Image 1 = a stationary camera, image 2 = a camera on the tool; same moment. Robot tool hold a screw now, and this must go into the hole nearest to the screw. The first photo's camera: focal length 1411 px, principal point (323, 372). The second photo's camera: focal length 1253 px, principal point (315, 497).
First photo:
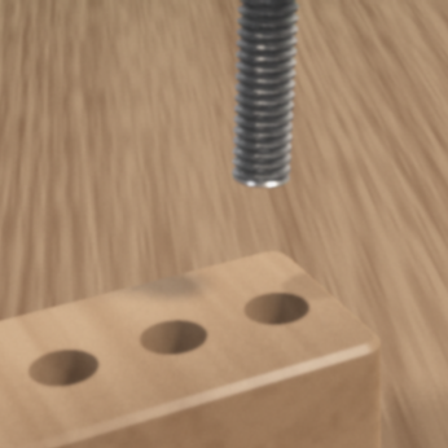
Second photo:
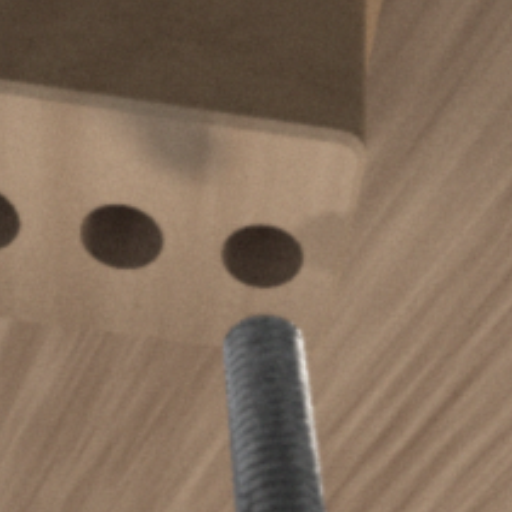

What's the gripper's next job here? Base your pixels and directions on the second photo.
Swing the screw's tail end 7° left and 2° farther from the camera, pivoting on its tip. Shift the screw 1 mm left and 5 mm farther from the camera. Then push it straight in.
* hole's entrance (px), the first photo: (276, 308)
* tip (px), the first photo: (260, 179)
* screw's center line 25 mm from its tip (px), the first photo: (267, 29)
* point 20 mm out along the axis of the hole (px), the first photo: (271, 202)
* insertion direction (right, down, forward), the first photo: [0.02, 0.85, 0.53]
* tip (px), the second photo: (262, 341)
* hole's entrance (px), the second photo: (262, 257)
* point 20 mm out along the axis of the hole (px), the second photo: (253, 358)
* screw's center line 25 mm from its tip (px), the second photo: (278, 493)
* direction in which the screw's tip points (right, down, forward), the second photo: [-0.10, -0.75, 0.65]
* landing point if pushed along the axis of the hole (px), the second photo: (271, 228)
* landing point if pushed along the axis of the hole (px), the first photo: (266, 295)
